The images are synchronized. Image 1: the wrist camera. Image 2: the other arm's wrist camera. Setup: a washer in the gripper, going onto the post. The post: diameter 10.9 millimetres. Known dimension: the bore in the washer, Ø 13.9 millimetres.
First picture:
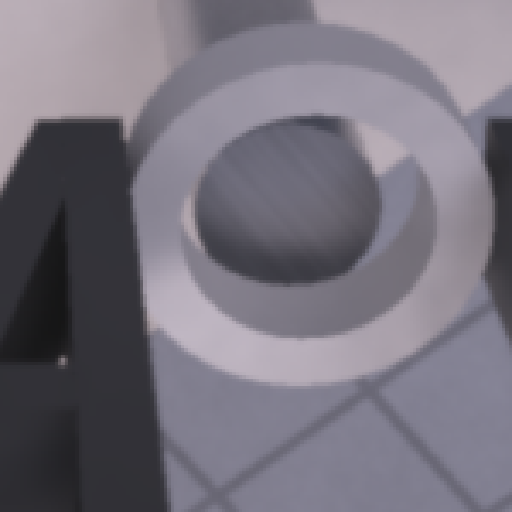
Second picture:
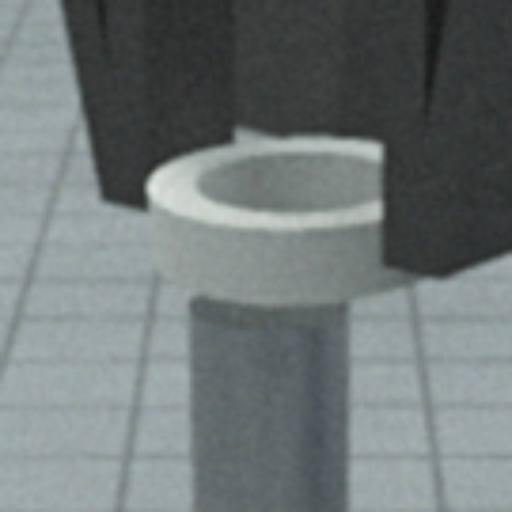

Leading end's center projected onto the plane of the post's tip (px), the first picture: [289, 158]
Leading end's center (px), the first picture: [295, 179]
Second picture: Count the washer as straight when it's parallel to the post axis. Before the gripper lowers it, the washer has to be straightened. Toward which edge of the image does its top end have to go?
Right
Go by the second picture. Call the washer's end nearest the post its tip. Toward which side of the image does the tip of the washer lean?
Right
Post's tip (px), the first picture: [287, 210]
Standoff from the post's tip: 3 mm
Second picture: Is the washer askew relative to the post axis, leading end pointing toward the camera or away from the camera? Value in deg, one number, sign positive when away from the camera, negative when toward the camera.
3
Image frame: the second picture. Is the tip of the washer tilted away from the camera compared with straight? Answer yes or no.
yes
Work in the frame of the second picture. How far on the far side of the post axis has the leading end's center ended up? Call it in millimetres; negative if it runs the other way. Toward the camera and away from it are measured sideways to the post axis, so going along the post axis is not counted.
3
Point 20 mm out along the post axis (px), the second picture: [266, 5]
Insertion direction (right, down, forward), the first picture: [0.01, -0.29, 0.96]
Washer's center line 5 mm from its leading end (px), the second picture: [298, 184]
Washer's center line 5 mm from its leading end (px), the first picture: [308, 226]
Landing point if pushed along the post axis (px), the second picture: [301, 294]
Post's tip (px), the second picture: [269, 305]
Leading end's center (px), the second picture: [300, 256]
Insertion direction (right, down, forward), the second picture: [-0.01, 0.93, 0.37]
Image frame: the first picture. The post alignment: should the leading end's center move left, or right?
Left
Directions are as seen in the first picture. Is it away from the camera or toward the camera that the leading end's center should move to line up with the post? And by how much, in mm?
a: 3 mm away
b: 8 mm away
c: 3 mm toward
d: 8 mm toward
a
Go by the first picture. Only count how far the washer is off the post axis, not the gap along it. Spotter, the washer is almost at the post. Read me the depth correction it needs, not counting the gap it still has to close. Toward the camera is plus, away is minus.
-3 mm
